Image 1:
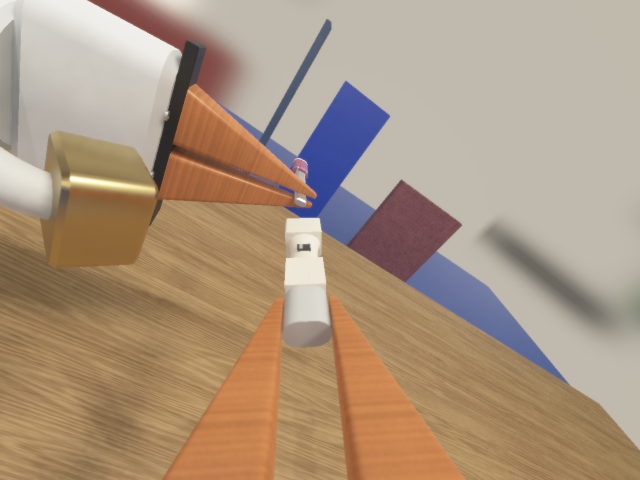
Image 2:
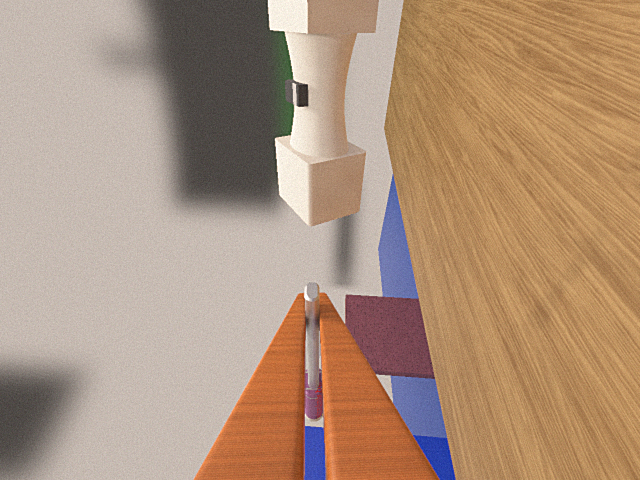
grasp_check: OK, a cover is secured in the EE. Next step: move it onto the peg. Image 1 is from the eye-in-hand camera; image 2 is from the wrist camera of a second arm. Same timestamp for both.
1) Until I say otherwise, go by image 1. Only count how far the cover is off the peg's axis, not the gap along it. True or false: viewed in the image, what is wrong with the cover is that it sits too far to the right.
True

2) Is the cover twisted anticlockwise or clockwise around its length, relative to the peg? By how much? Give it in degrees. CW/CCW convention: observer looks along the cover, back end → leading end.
28° anticlockwise

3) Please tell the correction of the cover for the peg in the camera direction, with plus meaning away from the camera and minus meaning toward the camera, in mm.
-2.9 mm

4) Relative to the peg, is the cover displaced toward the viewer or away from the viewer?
Away from the viewer

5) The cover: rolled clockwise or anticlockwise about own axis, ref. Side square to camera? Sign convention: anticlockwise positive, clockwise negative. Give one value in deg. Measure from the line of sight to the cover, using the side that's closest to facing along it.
-1

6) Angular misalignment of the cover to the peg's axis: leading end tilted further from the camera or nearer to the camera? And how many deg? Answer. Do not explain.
1° nearer
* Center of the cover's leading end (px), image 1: (303, 229)
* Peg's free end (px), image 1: (300, 203)
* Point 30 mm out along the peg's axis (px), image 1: (300, 224)
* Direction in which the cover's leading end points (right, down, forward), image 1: [-0.07, -0.52, 0.85]
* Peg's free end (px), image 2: (312, 290)
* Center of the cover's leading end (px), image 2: (317, 202)
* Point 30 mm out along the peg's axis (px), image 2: (310, 210)
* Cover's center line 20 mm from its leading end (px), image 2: (318, 123)
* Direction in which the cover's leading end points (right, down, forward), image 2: [-0.01, 0.79, 0.61]
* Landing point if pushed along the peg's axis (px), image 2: (317, 284)
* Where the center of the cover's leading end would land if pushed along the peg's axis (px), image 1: (302, 207)

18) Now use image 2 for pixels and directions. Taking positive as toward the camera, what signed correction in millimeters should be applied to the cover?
+2.6 mm
